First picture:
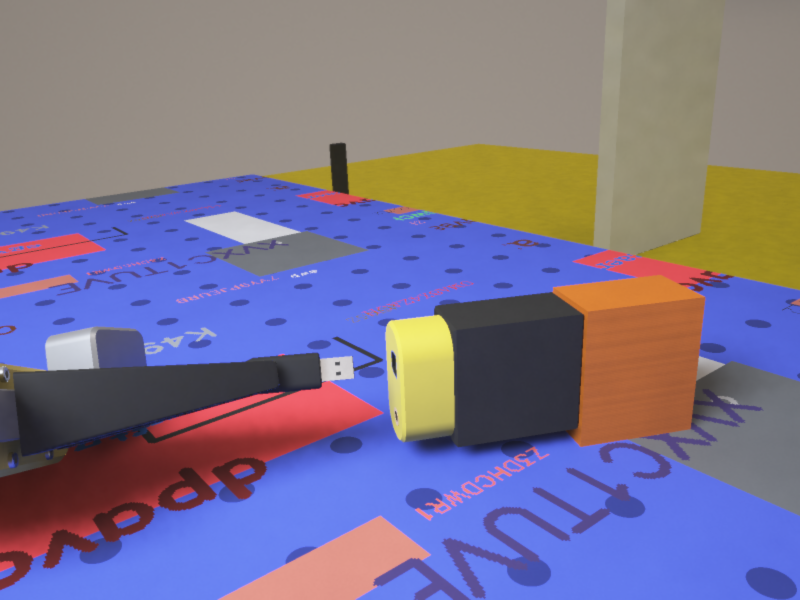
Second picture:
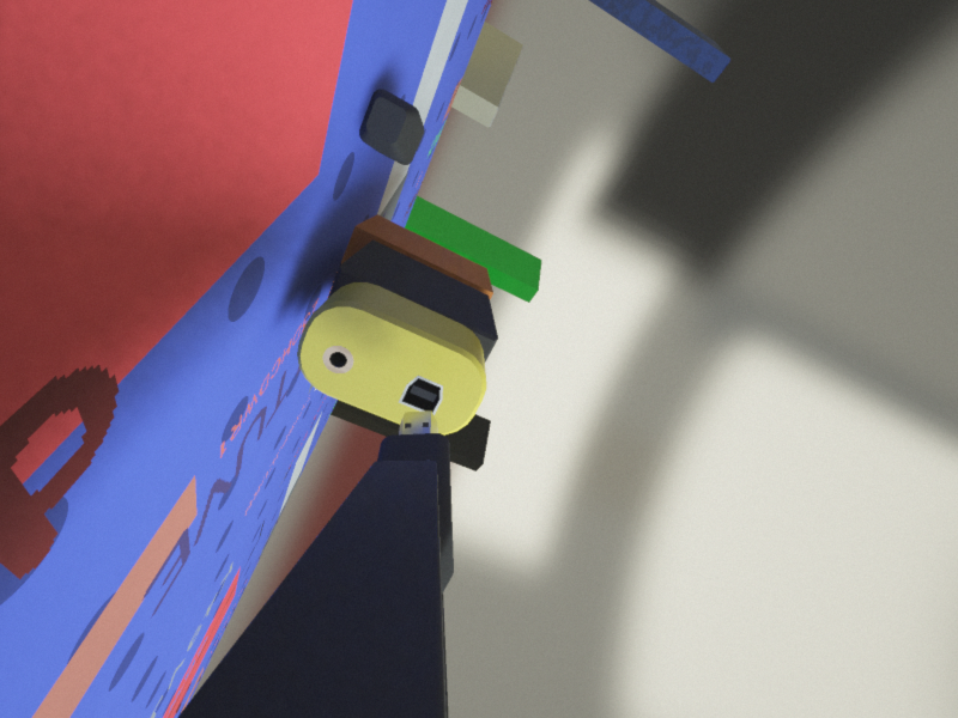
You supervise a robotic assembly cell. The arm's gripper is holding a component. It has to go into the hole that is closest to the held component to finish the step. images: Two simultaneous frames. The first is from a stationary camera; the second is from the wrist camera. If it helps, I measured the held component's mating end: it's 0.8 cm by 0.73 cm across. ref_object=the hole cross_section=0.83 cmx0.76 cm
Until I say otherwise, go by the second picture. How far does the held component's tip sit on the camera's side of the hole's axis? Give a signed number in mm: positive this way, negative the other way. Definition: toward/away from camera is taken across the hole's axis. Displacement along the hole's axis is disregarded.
0.6

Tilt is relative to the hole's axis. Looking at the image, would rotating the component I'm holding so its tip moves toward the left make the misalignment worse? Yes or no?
Yes

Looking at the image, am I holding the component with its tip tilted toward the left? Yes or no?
Yes

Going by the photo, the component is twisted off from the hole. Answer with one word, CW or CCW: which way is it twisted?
CCW

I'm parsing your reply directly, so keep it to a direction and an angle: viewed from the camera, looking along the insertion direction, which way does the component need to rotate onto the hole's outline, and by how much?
clockwise 27°

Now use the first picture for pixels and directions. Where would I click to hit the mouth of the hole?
(393, 363)

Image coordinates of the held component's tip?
(352, 367)

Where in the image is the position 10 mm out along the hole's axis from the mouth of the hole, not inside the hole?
(367, 366)

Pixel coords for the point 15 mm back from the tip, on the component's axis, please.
(311, 371)

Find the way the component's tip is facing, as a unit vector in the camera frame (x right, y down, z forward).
[0.98, -0.07, 0.20]

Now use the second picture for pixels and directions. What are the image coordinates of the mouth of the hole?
(423, 395)

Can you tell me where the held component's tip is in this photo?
(419, 425)

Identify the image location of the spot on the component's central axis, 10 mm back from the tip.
(417, 452)

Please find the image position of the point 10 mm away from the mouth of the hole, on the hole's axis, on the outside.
(419, 415)

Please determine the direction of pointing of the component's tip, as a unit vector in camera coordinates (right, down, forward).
[-0.08, -0.40, 0.91]

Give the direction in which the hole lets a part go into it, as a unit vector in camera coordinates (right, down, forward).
[-0.04, -0.38, 0.92]

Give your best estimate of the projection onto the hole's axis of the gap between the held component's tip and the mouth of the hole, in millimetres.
15.3

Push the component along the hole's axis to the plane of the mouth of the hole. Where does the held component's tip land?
(424, 393)

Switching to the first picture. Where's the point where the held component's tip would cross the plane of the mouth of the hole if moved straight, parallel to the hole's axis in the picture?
(393, 362)
